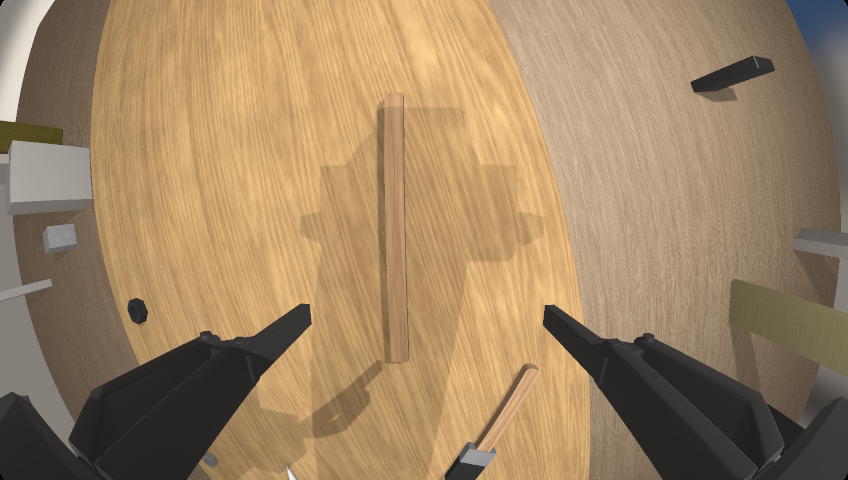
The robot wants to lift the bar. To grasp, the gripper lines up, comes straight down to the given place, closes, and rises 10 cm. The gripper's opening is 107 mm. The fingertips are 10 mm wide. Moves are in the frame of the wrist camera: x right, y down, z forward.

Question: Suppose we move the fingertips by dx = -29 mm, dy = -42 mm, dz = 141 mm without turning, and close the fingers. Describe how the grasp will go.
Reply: It's held firmly, and lifts cleanly.
